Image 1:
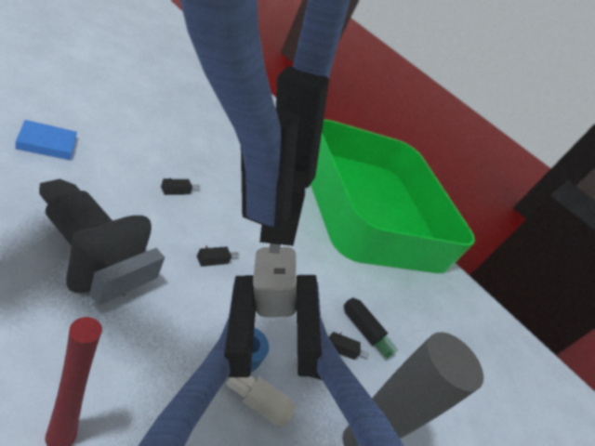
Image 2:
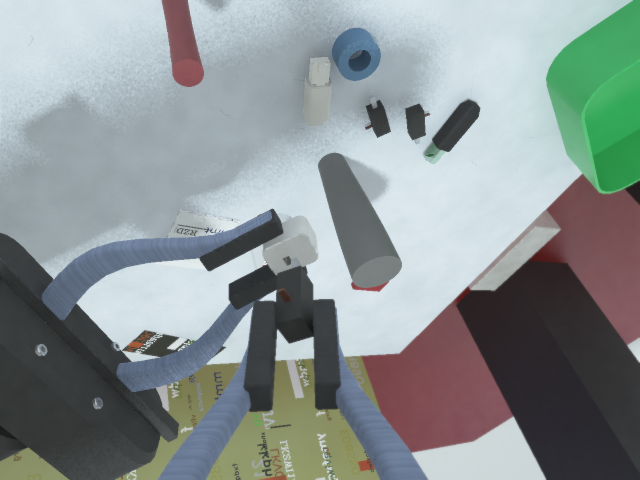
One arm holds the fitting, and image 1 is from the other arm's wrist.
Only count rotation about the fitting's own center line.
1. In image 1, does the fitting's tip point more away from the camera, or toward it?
Away
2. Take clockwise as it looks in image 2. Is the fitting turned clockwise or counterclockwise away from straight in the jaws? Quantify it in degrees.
22.6° counterclockwise
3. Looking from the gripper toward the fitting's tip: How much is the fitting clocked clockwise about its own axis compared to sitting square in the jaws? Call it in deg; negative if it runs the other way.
-22.6
